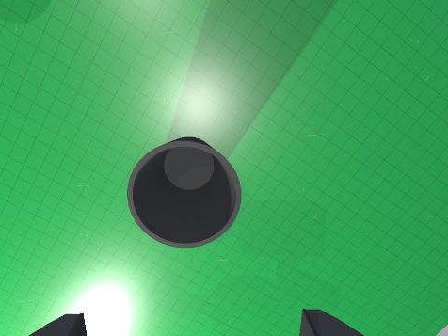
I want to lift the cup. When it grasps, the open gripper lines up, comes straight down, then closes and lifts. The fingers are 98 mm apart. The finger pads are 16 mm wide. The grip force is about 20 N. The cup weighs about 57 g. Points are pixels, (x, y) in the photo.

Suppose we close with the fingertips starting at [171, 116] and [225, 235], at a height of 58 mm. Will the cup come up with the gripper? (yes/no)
yes
